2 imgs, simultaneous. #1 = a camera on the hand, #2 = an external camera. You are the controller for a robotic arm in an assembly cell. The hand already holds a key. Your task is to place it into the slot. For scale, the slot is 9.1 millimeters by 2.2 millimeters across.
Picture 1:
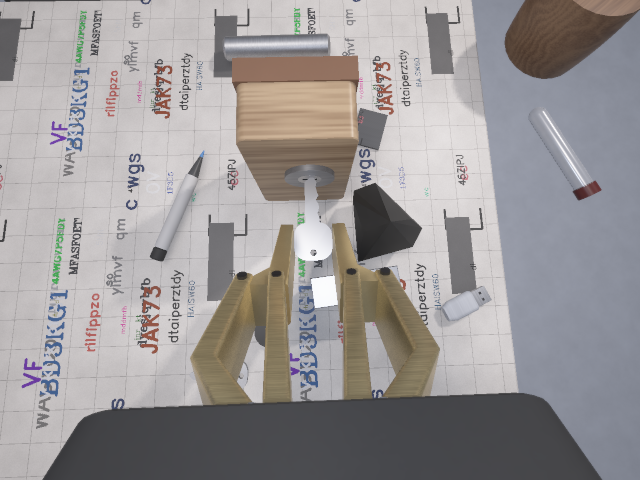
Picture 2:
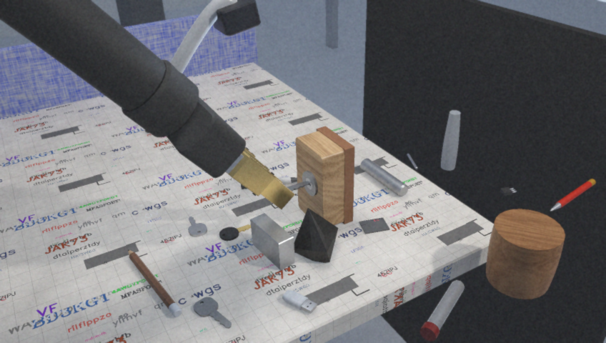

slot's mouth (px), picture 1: (309, 179)
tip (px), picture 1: (311, 178)
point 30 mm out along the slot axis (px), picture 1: (310, 226)
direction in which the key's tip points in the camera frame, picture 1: [-0.03, -0.99, 0.17]
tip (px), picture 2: (309, 182)
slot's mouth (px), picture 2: (308, 183)
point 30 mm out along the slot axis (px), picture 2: (287, 191)
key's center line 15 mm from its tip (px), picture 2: (298, 186)
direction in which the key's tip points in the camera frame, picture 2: [0.86, -0.29, 0.42]
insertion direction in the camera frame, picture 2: [0.86, -0.29, 0.42]
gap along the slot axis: 0.1 mm
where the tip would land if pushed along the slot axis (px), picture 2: (309, 182)
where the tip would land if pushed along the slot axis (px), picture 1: (311, 178)

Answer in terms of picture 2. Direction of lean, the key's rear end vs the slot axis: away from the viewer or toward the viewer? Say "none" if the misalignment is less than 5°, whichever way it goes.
none

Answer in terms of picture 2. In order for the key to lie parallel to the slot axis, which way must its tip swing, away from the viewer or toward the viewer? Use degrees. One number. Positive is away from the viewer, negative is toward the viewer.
0

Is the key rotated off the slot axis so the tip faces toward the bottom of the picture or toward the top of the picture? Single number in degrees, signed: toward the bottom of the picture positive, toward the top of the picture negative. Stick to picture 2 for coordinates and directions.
0

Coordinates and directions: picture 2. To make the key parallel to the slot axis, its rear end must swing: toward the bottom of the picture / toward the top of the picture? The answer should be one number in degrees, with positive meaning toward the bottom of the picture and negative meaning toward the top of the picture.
0

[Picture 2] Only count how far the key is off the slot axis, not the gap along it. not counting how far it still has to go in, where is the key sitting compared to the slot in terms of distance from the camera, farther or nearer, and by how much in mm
nearer, 2.4 mm

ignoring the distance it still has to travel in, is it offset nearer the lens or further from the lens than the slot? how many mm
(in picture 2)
nearer the lens, 2.4 mm
